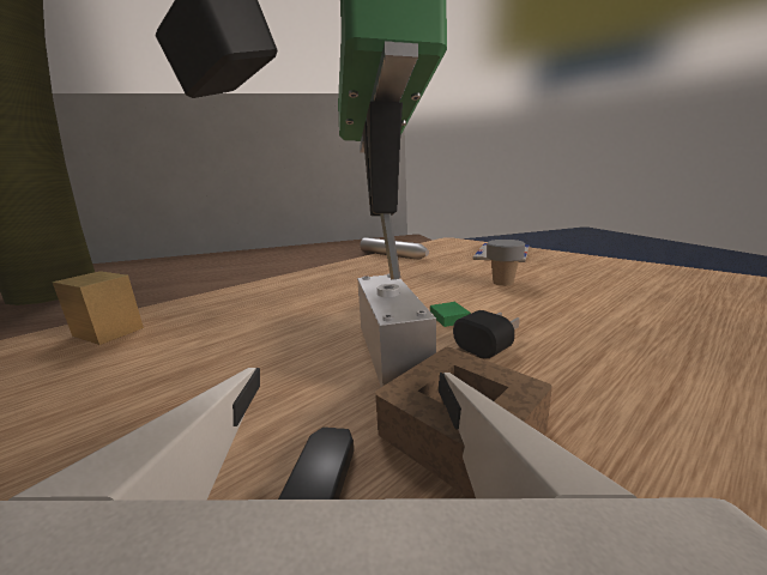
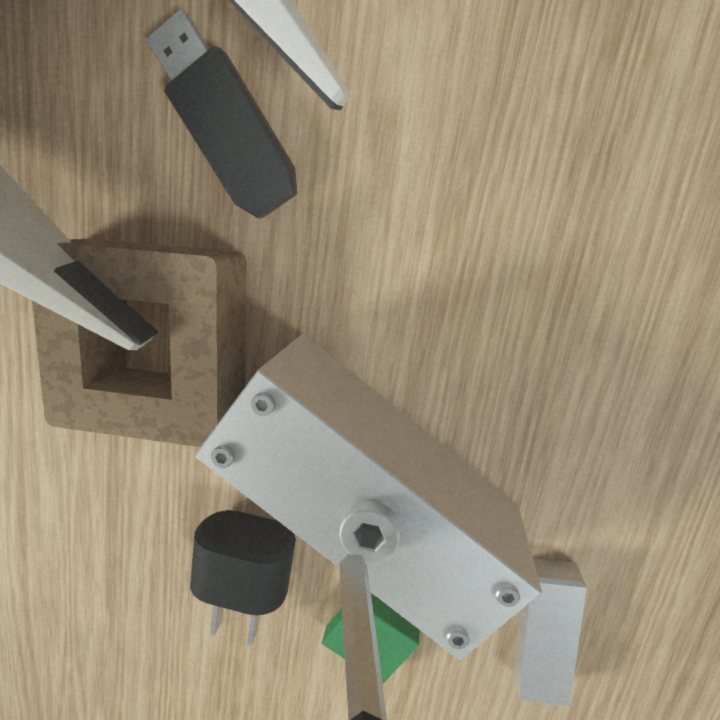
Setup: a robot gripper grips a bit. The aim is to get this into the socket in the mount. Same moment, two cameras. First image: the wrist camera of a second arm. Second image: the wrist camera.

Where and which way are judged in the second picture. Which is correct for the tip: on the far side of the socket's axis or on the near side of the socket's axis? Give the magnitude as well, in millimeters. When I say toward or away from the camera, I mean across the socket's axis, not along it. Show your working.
The second picture: tip at [353, 563], socket at [368, 537]
The first picture: tip at [395, 279], socket at [388, 287]
Let g be the gap along the axis, d the offset away from the second picture's camera, and s the offset to the right in the second picture
s ≈ -2.1 mm
In the second picture it looks 6.0 mm out along the axis: 0.58 g + 0.81 d + 0.01 s = 6.0
In the first picture it looks 4.3 mm out along the axis: 0.95 g + 0.19 d + 0.25 s = 4.3
Solving: g = 4.2 mm, d = 4.4 mm
So: Far side, 4.4 mm
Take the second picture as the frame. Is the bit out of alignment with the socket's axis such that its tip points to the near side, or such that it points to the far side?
Near side
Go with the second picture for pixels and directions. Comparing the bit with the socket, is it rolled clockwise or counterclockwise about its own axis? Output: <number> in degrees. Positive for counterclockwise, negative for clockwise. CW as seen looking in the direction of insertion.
-1
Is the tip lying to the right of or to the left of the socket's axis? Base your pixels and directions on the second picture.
Left
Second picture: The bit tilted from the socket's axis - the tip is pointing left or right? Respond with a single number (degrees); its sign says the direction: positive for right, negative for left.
-14
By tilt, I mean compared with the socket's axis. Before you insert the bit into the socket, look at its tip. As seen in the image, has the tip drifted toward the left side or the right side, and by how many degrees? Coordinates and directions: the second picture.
The left side, 14 degrees
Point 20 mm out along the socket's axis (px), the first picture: [386, 253]
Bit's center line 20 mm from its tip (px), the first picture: [390, 245]
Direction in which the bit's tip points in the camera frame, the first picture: [0.16, 0.98, 0.09]
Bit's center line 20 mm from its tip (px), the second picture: [360, 643]
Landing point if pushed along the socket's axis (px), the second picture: [356, 551]
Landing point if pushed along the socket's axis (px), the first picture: [396, 286]
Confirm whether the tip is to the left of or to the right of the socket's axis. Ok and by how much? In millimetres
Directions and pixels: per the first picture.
Right, 4.7 mm
